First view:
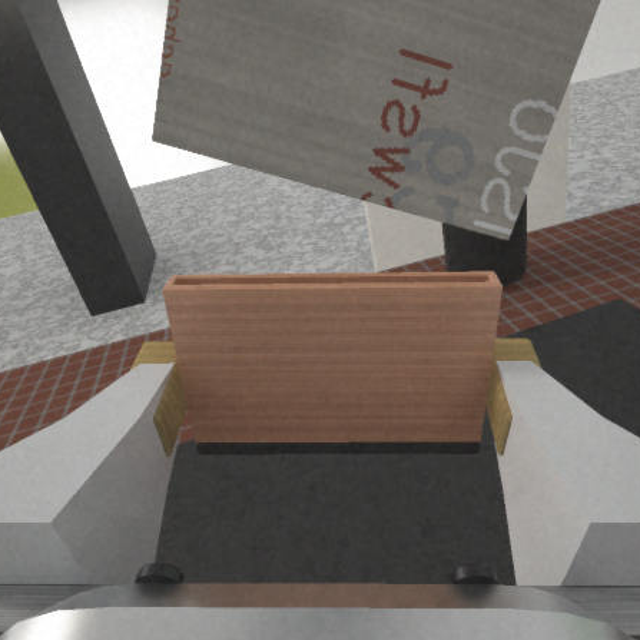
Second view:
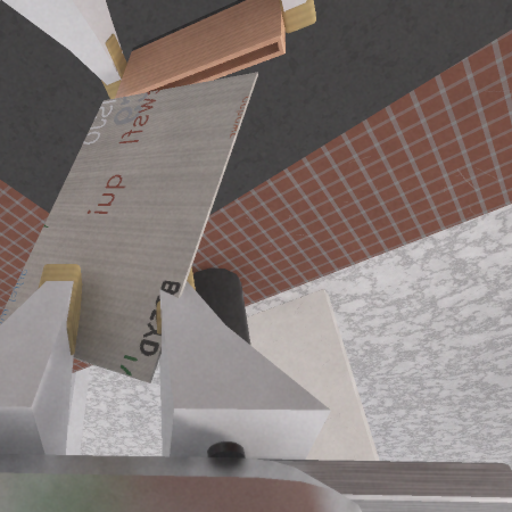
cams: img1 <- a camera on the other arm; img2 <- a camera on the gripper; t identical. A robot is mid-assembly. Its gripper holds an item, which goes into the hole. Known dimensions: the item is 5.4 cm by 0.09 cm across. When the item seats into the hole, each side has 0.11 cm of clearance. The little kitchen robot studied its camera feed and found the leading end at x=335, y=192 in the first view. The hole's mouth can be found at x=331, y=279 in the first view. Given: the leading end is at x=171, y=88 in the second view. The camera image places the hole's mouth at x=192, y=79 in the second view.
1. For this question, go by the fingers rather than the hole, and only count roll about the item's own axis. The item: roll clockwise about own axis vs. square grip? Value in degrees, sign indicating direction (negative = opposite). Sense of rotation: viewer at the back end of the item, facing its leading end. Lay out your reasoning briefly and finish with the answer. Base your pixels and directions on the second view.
Across its leading end, its midline runs from x=107, y=100 to x=252, y=73
Square in the fingers, that would run from x=94, y=67 to x=253, y=111
So it's rolled about 31° counterclockwise
=> -31

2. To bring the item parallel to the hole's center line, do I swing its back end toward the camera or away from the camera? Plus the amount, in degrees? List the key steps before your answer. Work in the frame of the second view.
If it were straight, the item would be seen about 32° from end-on
It's seen about 49° from end-on
Its back end leans 49 - 32 = 17° away from the camera, so its leading end points toward the camera
=> toward, 17 deg

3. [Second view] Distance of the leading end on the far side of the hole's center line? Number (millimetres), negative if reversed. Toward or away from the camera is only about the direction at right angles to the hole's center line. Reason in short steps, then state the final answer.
The second view: leading end at x=171, y=88, hole at x=192, y=79
The first view: leading end at x=335, y=192, hole at x=331, y=279
Let g be the gap along the axis, d the offset away from the second view's camera, and s the offset to the right in the second view
s ≈ -6.0 mm
In the second view it looks 3.4 mm out along the axis: 0.51 g + 0.86 d + 0.03 s = 3.4
In the first view it looks 12.6 mm out along the axis: 0.91 g + 0.33 d + 0.24 s = 12.6
Solving: g = 17.7 mm, d = -6.4 mm
=> -6.4

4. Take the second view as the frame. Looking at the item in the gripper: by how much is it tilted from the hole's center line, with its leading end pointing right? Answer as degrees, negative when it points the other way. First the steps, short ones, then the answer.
Leading end at x=171, y=88
50 mm back along its center line: x=112, y=228
If it were straight, that would be at x=143, y=206
The difference has a component of 29.0 px left
At about 3.9 px/mm, that's 29.0 / 3.9 = 7.4 mm
Its back end leans asin(7.4 / 50) = 9° that way, so its leading end points right
=> 9
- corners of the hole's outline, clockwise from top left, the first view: x=177, y=277, x=488, y=274, x=492, y=281, x=172, y=284
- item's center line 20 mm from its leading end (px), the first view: x=373, y=43
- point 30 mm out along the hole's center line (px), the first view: x=324, y=94
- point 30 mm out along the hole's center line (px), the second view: x=181, y=134
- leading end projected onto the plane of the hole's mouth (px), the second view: x=178, y=58
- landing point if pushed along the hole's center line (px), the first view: x=339, y=300
